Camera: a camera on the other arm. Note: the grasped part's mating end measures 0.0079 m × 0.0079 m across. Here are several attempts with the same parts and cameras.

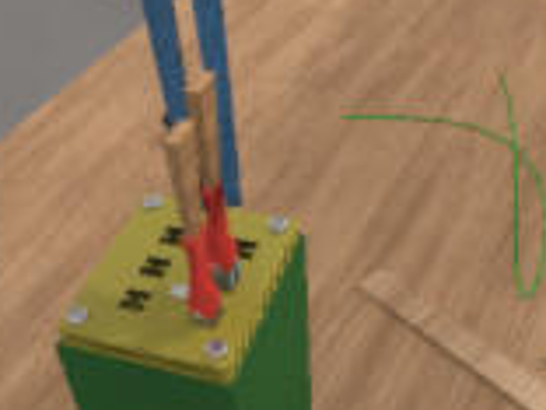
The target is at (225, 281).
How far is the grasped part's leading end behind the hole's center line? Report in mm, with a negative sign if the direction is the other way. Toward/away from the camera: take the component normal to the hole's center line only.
-0.1
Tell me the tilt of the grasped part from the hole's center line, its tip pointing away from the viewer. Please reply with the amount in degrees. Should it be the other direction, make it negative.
0
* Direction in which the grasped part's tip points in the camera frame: [0.07, 0.71, 0.70]

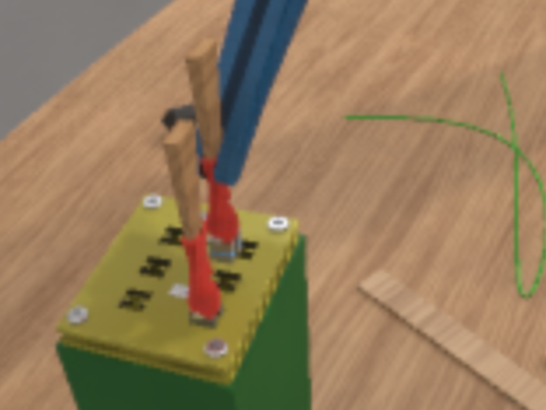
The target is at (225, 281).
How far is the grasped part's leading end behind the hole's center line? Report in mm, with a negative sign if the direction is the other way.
2.7
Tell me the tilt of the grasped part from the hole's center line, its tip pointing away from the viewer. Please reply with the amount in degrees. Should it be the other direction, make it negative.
0
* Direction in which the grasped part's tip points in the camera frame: [0.07, 0.71, 0.70]

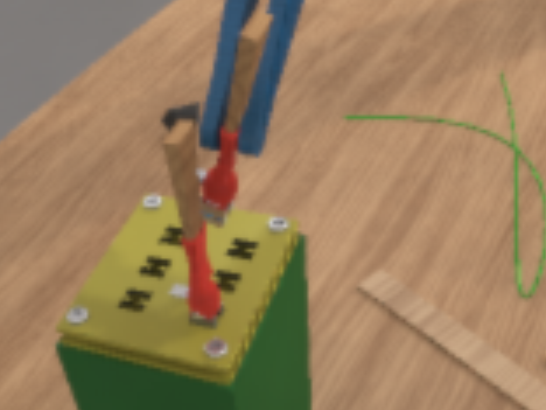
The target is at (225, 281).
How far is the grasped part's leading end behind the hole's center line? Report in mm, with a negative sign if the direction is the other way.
-1.8
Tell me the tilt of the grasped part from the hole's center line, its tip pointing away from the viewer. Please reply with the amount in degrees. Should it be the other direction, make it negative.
15
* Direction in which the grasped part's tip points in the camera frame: [-0.17, 0.52, 0.84]

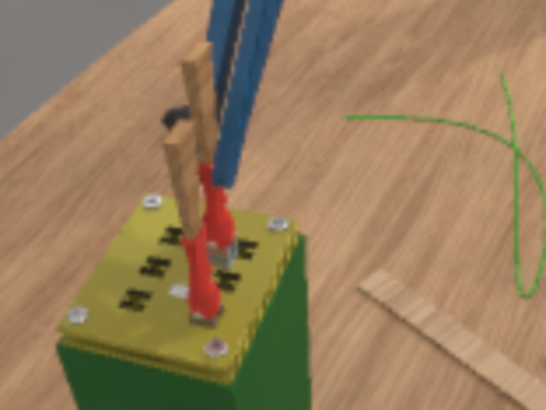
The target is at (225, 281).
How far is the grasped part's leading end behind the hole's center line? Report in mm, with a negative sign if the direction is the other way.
0.0
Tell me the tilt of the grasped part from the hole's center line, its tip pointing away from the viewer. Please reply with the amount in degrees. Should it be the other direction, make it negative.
0
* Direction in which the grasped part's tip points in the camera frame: [0.07, 0.71, 0.70]

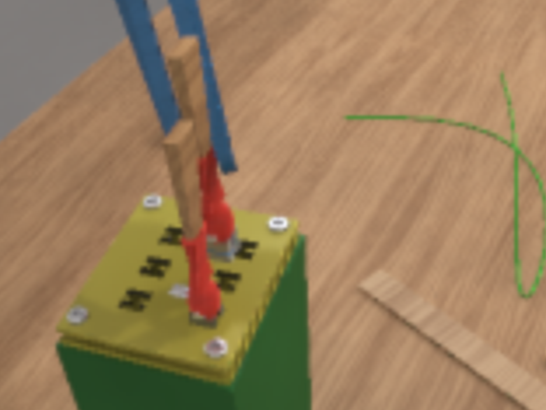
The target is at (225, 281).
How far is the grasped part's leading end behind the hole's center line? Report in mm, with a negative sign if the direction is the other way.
1.6
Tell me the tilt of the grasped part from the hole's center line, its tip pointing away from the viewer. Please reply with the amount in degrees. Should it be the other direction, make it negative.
0
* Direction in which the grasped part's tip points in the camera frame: [0.12, 0.69, 0.71]

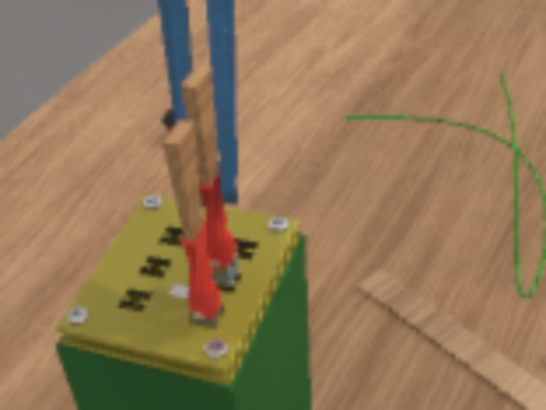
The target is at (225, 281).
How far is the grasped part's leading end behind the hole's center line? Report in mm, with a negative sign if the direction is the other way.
0.1
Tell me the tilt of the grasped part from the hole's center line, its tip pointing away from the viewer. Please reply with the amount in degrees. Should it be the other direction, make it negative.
0
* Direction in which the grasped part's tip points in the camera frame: [0.07, 0.71, 0.70]

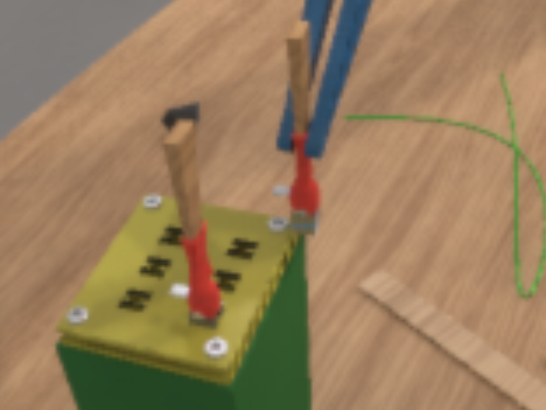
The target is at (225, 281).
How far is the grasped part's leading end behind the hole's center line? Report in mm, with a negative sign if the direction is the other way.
19.6
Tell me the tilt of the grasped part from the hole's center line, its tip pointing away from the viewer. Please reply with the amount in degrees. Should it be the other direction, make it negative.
0
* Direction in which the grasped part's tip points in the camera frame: [0.07, 0.71, 0.70]

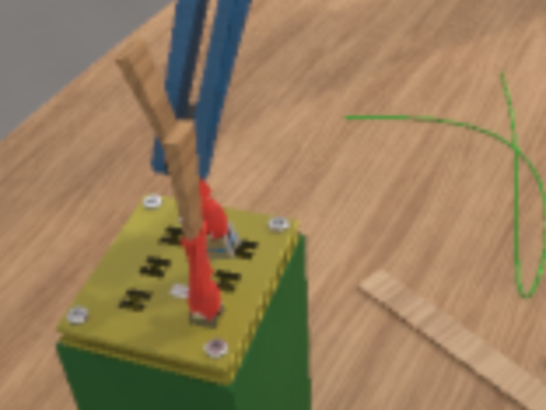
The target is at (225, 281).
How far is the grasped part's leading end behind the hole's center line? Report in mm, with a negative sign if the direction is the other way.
3.7
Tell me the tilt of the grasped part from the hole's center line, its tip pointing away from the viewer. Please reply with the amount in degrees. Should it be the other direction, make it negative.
-7
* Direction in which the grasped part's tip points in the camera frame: [0.33, 0.72, 0.60]
